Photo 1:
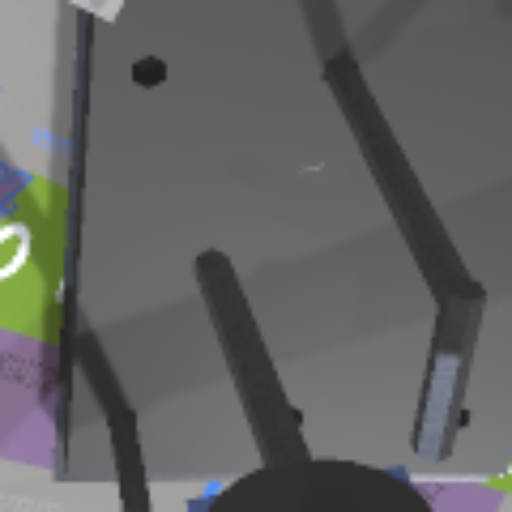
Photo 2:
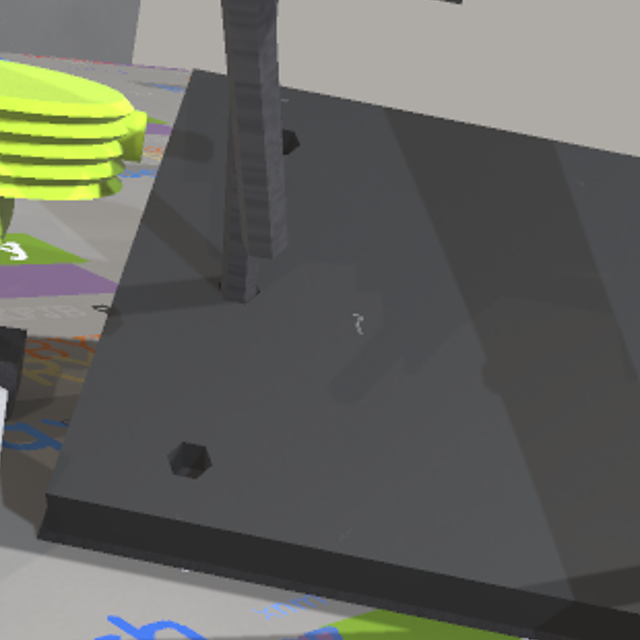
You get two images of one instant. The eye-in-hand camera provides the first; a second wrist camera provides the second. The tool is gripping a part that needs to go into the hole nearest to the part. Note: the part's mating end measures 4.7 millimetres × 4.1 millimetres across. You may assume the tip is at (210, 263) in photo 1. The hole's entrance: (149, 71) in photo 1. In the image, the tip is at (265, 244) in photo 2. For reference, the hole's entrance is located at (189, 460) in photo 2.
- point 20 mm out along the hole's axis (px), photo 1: (169, 143)
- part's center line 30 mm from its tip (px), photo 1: (266, 406)
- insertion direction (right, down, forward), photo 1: [0.01, -0.48, 0.88]
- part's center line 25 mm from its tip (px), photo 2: (251, 47)
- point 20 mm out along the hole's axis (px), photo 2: (191, 360)
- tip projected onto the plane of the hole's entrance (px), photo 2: (249, 450)
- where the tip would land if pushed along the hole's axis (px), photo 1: (166, 111)

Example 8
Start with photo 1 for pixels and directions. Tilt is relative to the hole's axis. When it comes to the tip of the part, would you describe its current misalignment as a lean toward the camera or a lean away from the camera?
Away

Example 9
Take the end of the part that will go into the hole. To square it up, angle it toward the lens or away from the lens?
Toward the lens

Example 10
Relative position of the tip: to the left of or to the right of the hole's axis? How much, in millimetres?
right, 1 mm

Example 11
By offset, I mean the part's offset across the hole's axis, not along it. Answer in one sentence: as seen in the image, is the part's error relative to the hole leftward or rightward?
Its error is rightward.

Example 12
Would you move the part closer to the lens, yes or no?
Yes

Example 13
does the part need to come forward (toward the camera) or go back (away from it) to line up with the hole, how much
forward, 7 mm

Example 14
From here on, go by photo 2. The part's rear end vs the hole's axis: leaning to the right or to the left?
left
